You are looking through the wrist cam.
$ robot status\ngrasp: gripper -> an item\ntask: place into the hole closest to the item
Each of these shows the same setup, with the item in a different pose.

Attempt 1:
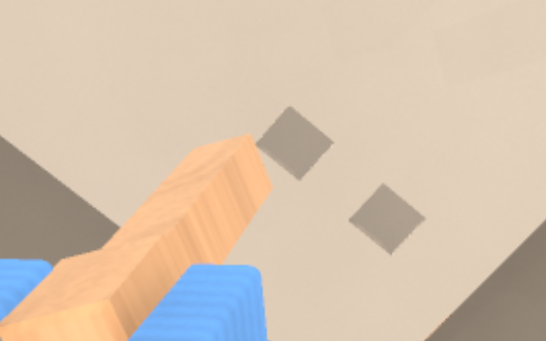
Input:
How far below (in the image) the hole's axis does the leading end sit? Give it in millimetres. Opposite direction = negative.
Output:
-3.3
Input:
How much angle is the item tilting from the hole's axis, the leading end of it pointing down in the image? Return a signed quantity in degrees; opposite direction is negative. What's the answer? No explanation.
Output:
-1.3
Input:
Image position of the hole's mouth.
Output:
(294, 143)

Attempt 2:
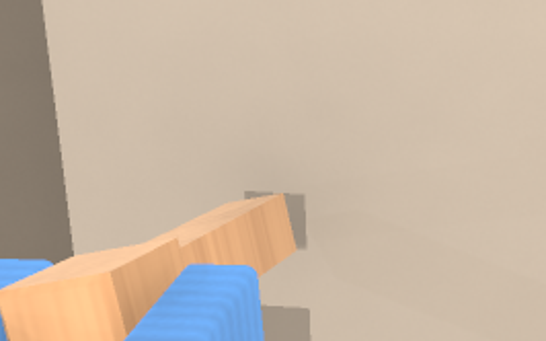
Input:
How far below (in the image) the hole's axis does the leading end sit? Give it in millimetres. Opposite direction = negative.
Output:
-2.3
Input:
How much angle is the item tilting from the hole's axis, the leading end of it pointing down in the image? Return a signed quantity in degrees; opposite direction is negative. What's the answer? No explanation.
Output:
11.4
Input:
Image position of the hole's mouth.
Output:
(275, 220)
